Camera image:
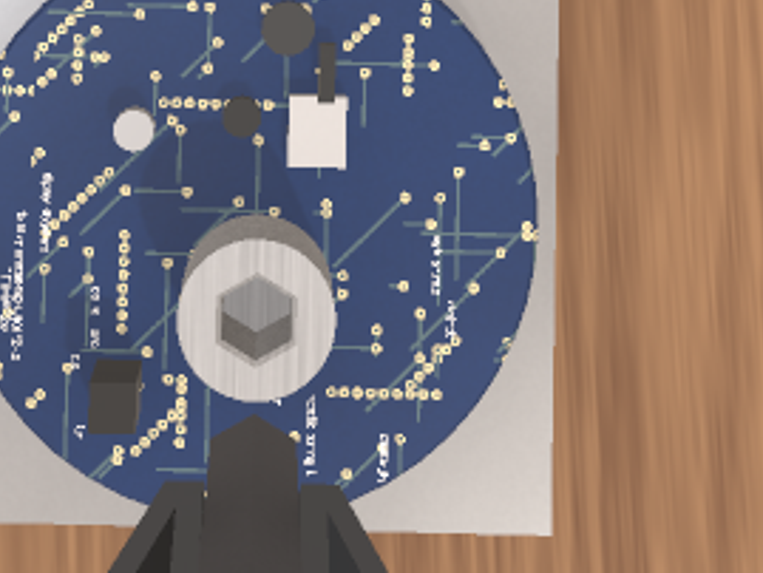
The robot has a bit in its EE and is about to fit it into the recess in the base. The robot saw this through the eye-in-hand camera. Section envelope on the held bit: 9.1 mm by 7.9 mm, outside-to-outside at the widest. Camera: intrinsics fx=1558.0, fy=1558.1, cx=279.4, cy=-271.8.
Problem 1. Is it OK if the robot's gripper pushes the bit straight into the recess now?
Yes. It's lined up and straight, so slide it straight in.
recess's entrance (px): [256, 320]
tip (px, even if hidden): [252, 462]
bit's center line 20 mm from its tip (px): [250, 563]
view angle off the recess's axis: 17.3°
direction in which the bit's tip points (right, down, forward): [-0.01, 0.07, 1.00]
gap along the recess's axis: 41 mm
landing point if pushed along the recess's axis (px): [256, 321]
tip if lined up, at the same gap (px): [252, 460]
